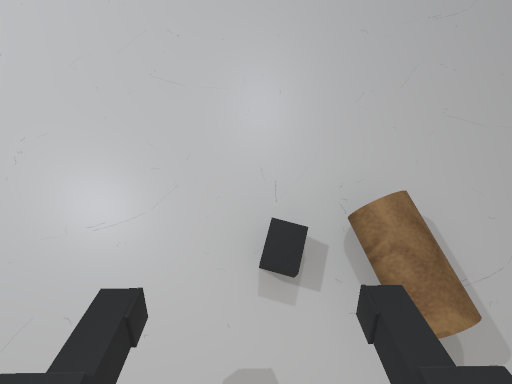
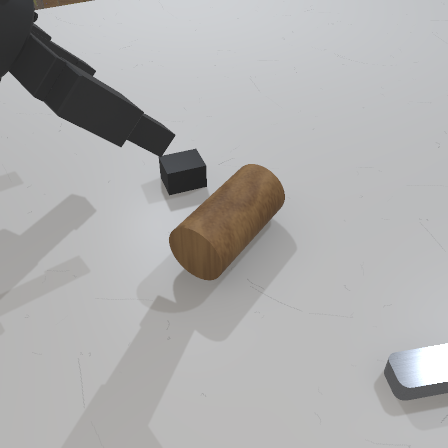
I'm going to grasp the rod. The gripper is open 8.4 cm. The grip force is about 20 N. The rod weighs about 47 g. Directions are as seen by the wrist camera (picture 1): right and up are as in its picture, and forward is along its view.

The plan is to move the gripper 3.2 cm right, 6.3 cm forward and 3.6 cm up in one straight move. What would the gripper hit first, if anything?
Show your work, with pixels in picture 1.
Path of the gripper's tip: (252, 300) to (306, 204)
Height above the table: 6.4 cm to 1.8 cm
After 4.3 cm, a finger hits the rod at (398, 250).
Answer: The rod

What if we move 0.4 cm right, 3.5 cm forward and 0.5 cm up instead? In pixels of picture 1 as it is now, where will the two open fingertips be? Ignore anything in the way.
(178, 266) and (342, 264)

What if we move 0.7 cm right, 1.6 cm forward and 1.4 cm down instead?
(175, 319) and (362, 317)
